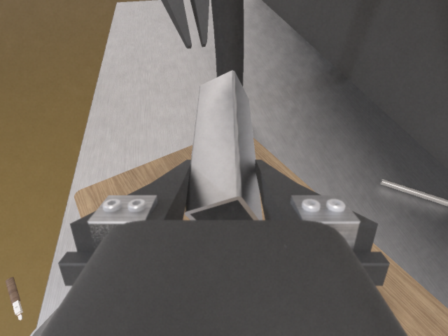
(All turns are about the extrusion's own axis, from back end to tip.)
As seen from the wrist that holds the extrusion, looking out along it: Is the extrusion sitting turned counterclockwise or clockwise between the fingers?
Counterclockwise

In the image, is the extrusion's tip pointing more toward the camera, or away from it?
Away

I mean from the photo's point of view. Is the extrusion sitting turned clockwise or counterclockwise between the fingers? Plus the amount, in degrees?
27° counterclockwise
